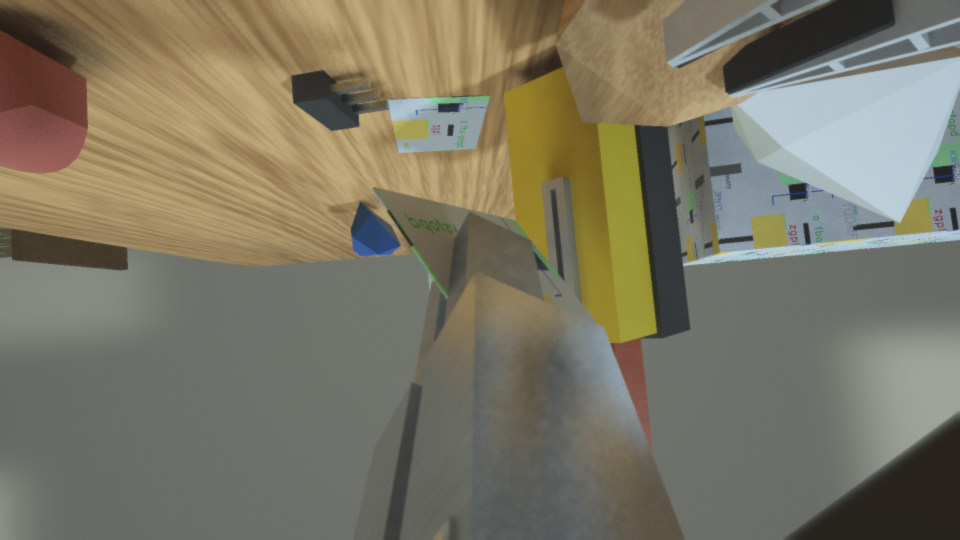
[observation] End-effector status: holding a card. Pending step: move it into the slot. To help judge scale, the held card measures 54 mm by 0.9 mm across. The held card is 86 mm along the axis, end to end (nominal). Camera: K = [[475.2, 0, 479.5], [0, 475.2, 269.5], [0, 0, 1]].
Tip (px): (554, 270)
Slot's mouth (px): (559, 253)
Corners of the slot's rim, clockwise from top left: (550, 189), (555, 188), (568, 319), (562, 320)
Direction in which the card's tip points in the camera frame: [0.49, 0.01, 0.87]
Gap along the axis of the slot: 0.0112 m
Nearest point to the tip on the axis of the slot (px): (544, 253)
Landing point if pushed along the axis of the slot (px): (568, 270)
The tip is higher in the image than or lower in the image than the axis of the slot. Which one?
Lower
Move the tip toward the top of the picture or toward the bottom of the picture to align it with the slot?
Up
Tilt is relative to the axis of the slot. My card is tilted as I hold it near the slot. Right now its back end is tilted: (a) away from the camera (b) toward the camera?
b
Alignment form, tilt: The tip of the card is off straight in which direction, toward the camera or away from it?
The tip is off straight by 11.6° away from the camera.
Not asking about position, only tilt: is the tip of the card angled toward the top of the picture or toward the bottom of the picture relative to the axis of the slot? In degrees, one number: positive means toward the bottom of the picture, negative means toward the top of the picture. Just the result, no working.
1.2
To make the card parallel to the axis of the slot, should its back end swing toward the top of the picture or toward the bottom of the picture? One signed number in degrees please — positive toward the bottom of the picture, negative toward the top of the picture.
1.2
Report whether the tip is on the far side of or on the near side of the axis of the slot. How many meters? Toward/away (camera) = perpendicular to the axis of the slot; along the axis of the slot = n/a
0.0048 m to the near side
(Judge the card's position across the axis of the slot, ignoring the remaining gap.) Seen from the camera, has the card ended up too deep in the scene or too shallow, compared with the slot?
Too shallow
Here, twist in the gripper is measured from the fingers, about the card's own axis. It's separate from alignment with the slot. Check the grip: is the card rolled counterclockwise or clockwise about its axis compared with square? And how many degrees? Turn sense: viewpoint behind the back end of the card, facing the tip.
11.8° clockwise
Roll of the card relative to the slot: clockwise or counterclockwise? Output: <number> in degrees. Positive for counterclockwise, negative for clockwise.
34.1
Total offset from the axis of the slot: 0.0083 m
